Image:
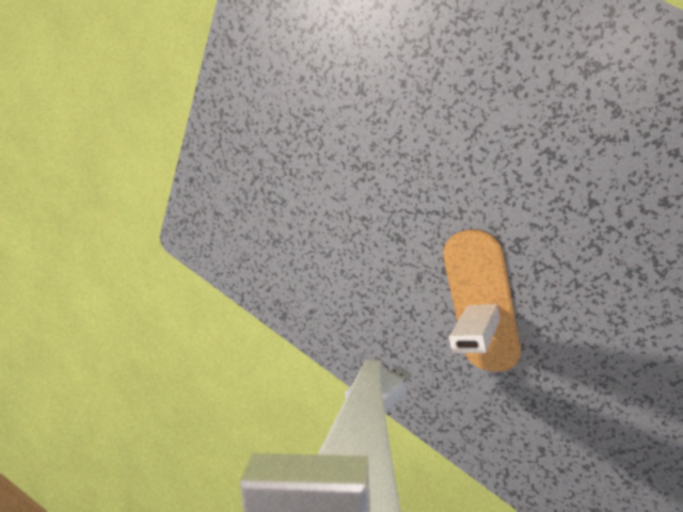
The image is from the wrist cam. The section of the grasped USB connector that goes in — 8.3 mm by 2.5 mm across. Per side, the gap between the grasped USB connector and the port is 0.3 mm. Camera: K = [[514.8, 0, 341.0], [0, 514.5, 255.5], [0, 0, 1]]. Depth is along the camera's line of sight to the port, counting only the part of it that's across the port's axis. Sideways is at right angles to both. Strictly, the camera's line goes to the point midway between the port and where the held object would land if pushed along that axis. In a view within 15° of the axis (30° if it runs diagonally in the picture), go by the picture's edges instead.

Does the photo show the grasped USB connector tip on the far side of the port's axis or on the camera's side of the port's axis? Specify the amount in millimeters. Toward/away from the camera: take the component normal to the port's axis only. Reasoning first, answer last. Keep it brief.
Leading end at [404, 370], port at [467, 344]
Gap along the axis ≈ 20.5 mm
Pushed straight in, it lands at [421, 344]
Its miss has a component of 24.0 px away from the camera
Scale that way ≈ 2.01 px/mm
Offset = 24.0 / 2.01 = 11.9 mm
Answer: Far side, 11.9 mm
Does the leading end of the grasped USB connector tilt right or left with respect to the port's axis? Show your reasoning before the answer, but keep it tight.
Leading end at [404, 370]
10 mm back along its center line: [386, 384]
If it were straight, that would be at [394, 385]
The difference has a component of 8.0 px left
At about 2.74 px/mm, that's 8.0 / 2.74 = 2.9 mm
Its rear end leans asin(2.9 / 10) = 17° that way, so its leading end points right
Answer: Right
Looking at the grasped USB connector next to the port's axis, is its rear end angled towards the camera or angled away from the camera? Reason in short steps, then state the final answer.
Leading end at [404, 370]
10 mm back along its center line: [386, 384]
If it were straight, that would be at [394, 385]
The difference has a component of 5.5 px away from the camera
At about 2.05 px/mm, that's 5.5 / 2.05 = 2.7 mm
Its rear end leans asin(2.7 / 10) = 16° that way, so its leading end points towards the camera
Answer: Away
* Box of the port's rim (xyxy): [456, 341, 478, 347]
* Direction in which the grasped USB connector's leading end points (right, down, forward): [0.74, -0.39, 0.54]
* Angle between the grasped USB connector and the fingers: 45 degrees
